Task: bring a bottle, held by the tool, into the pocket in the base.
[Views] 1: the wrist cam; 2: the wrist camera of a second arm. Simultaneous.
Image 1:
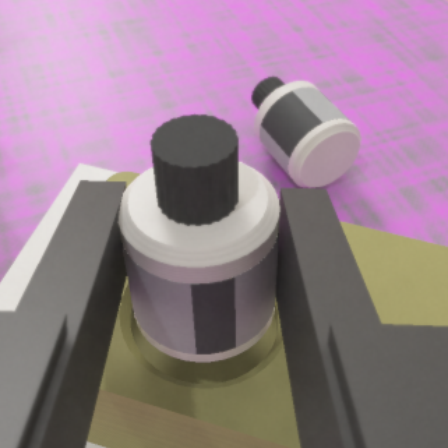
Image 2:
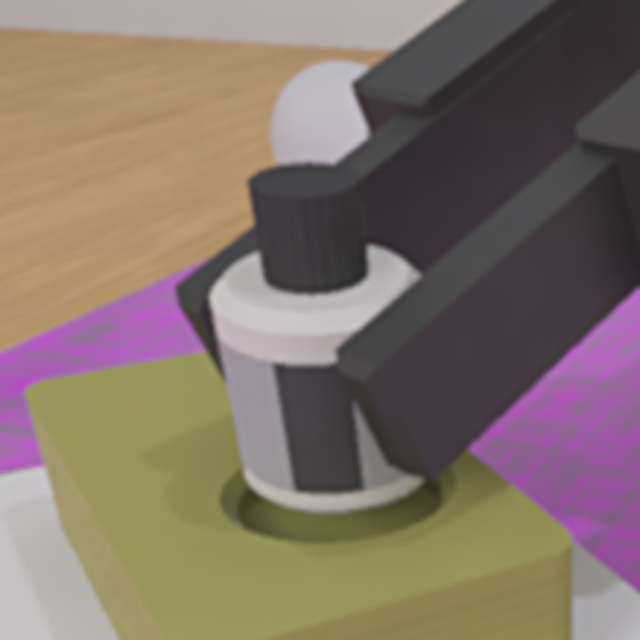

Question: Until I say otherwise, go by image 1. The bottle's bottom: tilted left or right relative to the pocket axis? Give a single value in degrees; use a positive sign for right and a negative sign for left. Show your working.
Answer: Bottom at (204, 307)
30 mm back along its center line: (197, 192)
If it were straight, that would be at (209, 200)
The difference has a component of 12.7 px left
At about 6.13 px/mm, that's 12.7 / 6.13 = 2.1 mm
Its top leans asin(2.1 / 30) = 4° that way, so its bottom points right
=> 4

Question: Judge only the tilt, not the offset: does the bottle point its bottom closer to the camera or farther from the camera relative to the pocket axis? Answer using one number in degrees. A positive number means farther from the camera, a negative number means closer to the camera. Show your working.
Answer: If it were straight, the bottle would be seen about 35° from end-on
It's seen about 38° from end-on
Its top leans 38 - 35 = 3° farther from the camera, so its bottom points closer to the camera
=> -3

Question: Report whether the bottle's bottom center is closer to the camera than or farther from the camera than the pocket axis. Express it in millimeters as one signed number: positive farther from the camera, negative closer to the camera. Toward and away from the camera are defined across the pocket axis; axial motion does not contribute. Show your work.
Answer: Image 1: bottom at (204, 307), pocket at (204, 309)
Image 2: bottom at (343, 470), pocket at (339, 487)
Let g be the gap along the axis, d the offset away from image 1's camera, and s the offset to the right in image 1
s ≈ 0.0 mm
In image 1 it looks 0.4 mm out along the axis: 0.56 g + 0.83 d = 0.4
In image 2 it looks 2.3 mm out along the axis: 0.9 g - 0.24 d + 0.36 s = 2.3
Solving: g = 2.3 mm, d = -1.1 mm
=> -1.1
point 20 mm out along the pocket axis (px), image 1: (207, 244)
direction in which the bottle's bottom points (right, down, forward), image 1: [0.03, 0.76, 0.65]
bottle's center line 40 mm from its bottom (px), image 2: (304, 186)
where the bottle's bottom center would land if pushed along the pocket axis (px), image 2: (345, 484)
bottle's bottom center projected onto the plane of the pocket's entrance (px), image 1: (204, 314)
